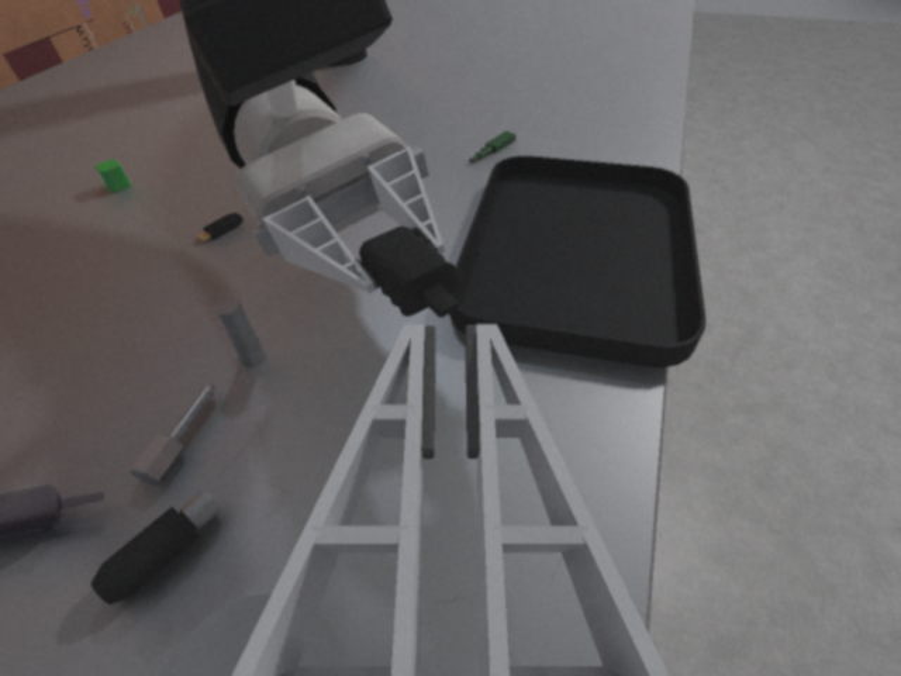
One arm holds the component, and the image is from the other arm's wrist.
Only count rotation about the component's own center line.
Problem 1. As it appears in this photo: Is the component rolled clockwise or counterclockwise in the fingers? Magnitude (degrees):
clockwise, 7°
